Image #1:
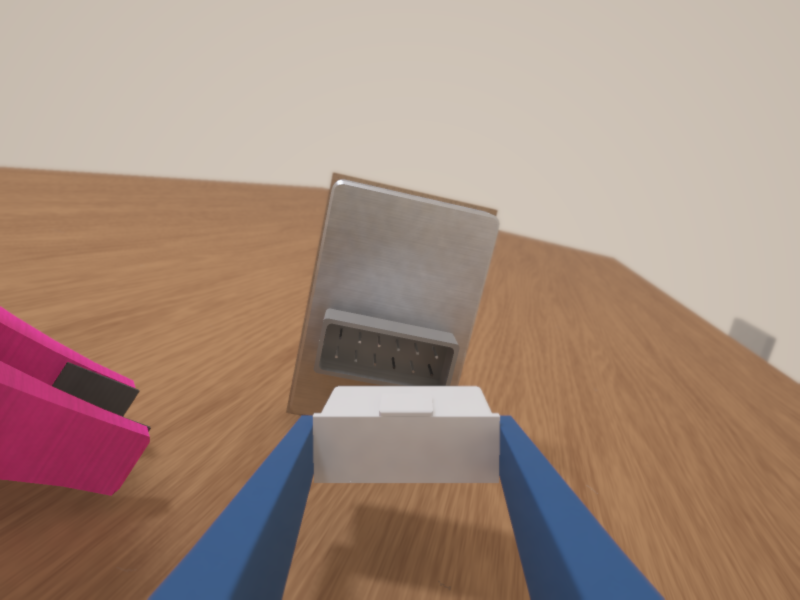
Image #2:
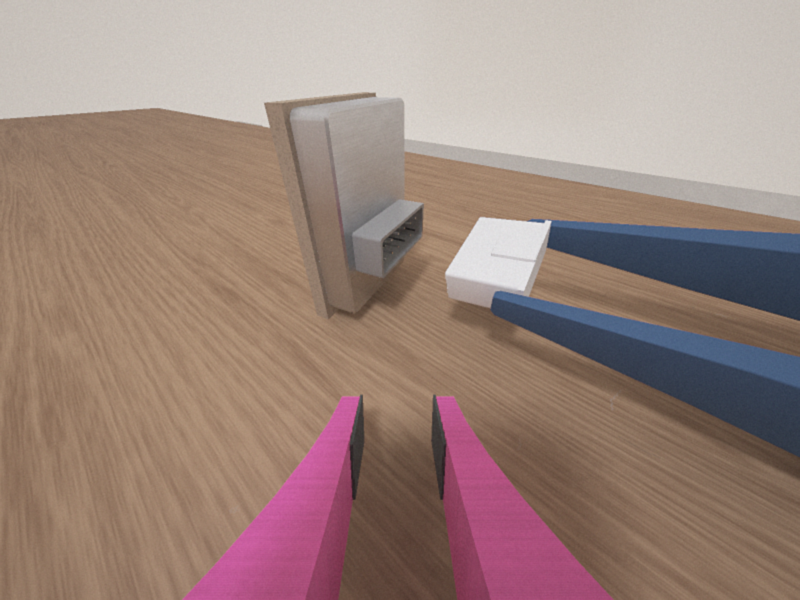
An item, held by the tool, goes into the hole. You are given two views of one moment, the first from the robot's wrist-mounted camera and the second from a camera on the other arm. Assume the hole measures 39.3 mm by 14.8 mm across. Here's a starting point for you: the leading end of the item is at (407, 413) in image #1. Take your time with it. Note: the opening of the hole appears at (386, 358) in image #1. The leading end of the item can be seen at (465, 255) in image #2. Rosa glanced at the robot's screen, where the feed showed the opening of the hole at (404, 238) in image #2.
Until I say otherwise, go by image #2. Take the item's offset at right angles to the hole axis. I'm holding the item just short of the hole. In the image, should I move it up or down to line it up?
up
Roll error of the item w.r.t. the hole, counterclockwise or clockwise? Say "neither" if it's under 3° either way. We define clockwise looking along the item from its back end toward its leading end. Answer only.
Counterclockwise
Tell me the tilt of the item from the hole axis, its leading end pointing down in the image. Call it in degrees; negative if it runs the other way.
3
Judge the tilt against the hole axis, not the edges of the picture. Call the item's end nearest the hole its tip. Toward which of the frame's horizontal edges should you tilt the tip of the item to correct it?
Toward the top edge
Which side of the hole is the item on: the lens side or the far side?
the far side
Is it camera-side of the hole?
No.
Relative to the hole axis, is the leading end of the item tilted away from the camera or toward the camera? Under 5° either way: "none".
Away
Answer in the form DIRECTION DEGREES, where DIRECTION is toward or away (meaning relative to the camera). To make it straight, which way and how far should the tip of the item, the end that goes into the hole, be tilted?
toward 8
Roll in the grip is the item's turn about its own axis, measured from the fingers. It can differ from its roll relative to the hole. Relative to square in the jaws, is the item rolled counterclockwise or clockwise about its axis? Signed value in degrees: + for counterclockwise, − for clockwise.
0
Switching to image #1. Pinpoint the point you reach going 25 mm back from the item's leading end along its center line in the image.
(406, 444)
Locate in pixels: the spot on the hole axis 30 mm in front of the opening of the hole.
(390, 395)
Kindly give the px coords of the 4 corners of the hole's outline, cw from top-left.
(327, 322), (455, 348), (443, 393), (318, 369)
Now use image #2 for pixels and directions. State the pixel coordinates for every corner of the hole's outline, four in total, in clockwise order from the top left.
(382, 241), (422, 206), (421, 235), (383, 275)
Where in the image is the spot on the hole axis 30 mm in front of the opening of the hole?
(473, 252)
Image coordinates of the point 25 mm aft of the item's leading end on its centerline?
(526, 266)
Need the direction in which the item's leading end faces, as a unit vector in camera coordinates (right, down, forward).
[-0.84, -0.24, 0.49]
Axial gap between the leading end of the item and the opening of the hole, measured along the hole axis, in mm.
25.8 mm
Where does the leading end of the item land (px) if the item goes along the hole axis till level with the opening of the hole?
(410, 244)
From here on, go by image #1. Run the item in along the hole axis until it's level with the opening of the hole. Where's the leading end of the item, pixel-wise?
(401, 379)
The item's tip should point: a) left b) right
a
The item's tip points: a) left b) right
b
